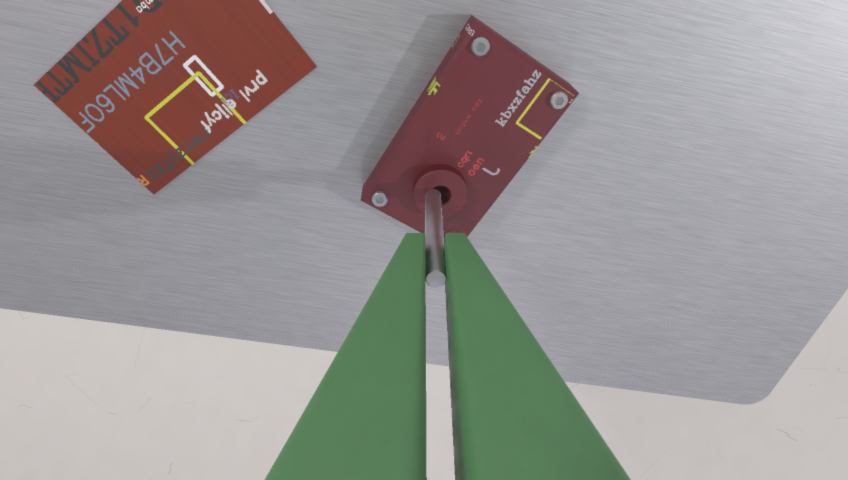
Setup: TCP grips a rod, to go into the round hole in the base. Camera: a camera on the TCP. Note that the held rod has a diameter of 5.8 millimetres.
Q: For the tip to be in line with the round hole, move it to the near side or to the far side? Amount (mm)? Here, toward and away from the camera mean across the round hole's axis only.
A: 0.4 mm to the far side
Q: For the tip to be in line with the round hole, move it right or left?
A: right
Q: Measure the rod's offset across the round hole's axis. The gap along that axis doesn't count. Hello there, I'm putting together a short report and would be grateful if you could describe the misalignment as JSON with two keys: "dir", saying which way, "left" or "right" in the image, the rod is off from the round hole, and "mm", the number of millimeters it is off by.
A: {"dir": "left", "mm": 2.7}
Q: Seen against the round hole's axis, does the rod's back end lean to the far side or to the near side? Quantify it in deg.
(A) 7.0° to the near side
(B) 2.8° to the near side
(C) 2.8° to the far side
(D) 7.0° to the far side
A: B
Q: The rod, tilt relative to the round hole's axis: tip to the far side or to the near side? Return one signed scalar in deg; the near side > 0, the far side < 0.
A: -2.8
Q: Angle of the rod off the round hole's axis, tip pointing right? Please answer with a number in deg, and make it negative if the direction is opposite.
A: 1.4
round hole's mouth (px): (440, 195)
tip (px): (433, 195)
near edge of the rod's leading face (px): (432, 188)
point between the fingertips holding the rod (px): (434, 252)
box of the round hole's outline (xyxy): [429, 186, 450, 205]
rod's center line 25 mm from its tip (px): (434, 226)
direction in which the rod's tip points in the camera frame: [0.00, -0.48, 0.88]
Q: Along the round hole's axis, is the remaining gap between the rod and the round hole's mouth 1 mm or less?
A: yes
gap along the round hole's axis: 0.3 mm
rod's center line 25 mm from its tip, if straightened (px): (436, 229)
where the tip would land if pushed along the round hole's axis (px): (432, 195)
